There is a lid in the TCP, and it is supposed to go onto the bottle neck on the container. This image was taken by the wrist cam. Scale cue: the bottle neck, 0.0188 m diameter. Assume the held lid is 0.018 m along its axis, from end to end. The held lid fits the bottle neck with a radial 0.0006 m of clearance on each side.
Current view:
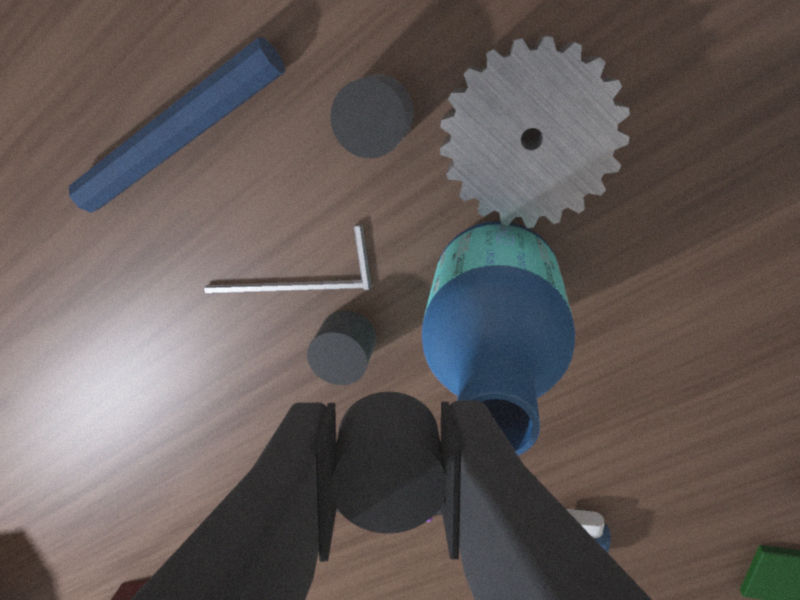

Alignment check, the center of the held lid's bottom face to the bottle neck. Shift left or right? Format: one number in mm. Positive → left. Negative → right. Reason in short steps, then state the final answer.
Leading end at (388, 435), bottle neck at (496, 427)
Gap along the axis ≈ 3.4 mm
Pushed straight on, it lands at (391, 425)
Its miss has a component of 104.9 px left
Scale that way ≈ 4.44 px/mm
Offset = 104.9 / 4.44 = 23.6 mm
So: -23.6
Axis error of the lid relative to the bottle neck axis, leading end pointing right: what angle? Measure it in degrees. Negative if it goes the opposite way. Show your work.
Leading end at (388, 435)
10 mm back along its center line: (388, 462)
If it were straight, that would be at (380, 466)
The difference has a component of 8.2 px right
At about 4.78 px/mm, that's 8.2 / 4.78 = 1.7 mm
Its rear end leans asin(1.7 / 10) = 10° that way, so its leading end points left
So: -10
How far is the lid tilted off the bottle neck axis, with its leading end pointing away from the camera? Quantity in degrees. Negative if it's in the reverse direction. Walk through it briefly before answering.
If it were straight, the lid would be seen about 41° from end-on
It's seen about 34° from end-on
Its rear end leans 41 - 34 = 7° closer to the camera, so its leading end points farther from the camera
So: 7
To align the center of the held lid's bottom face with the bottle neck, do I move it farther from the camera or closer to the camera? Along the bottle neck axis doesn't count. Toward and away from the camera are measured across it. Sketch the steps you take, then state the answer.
Leading end at (388, 435), bottle neck at (496, 427)
Gap along the axis ≈ 3.4 mm
Pushed straight on, it lands at (391, 425)
Its miss has a component of 14.8 px farther from the camera
Scale that way ≈ 3.5 px/mm
Offset = 14.8 / 3.5 = 4.2 mm
So: closer
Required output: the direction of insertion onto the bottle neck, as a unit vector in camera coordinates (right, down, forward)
[0.16, -0.43, 0.89]
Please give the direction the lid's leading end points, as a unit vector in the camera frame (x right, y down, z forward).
[-0.02, -0.33, 0.94]
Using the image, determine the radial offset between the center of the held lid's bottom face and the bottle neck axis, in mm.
24.0 mm
